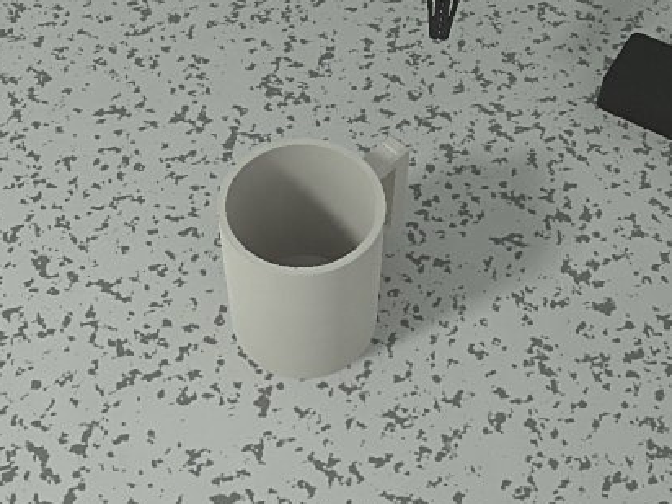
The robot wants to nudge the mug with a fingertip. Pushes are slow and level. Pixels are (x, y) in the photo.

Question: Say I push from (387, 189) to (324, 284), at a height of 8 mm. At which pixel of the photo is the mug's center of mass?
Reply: (312, 261)

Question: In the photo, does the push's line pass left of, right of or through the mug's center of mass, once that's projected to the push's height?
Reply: Through it

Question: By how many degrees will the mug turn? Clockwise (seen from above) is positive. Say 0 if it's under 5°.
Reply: 0
